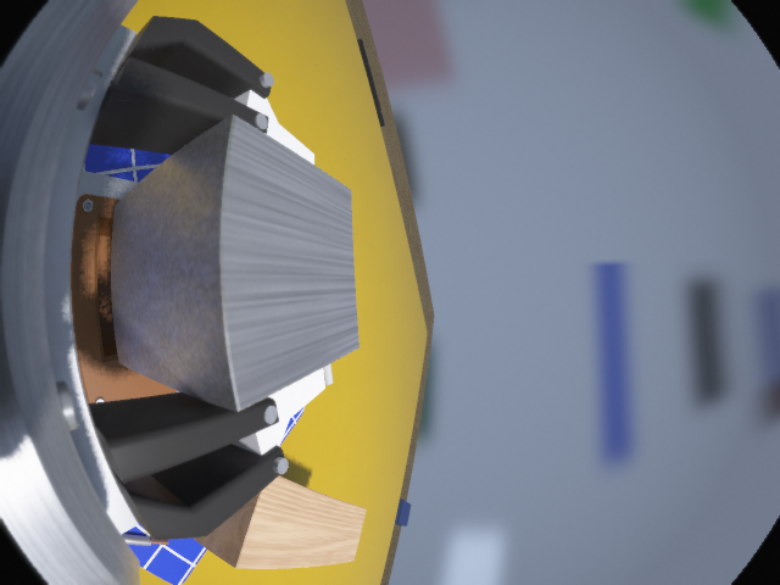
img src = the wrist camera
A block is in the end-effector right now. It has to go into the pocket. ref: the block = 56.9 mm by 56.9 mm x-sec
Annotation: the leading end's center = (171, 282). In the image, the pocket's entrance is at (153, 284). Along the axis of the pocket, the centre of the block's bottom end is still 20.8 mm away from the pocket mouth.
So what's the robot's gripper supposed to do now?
It's lined up and straight, so slide it straight in.
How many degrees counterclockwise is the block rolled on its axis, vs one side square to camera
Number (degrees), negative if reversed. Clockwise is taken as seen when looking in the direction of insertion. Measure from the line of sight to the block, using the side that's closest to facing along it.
-7
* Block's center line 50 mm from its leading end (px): (248, 270)
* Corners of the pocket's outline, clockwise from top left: (101, 215), (199, 229), (204, 338), (105, 357)
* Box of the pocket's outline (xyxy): [101, 215, 204, 357]
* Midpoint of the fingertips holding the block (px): (293, 269)
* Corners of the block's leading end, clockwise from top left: (114, 205), (220, 223), (225, 340), (118, 363)
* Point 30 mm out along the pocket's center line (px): (182, 279)
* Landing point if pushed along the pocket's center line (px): (152, 285)
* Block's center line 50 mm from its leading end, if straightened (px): (248, 270)
